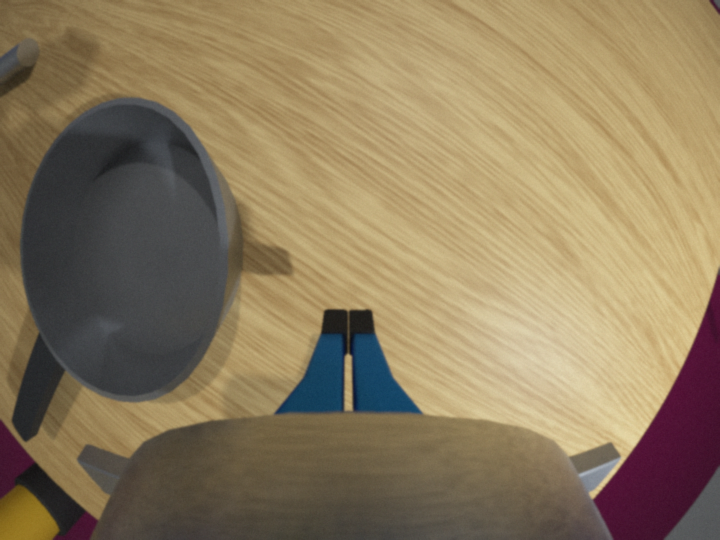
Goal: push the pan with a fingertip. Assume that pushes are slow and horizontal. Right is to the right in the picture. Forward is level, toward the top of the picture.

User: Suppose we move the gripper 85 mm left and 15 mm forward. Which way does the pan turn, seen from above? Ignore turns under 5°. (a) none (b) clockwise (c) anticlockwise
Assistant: a
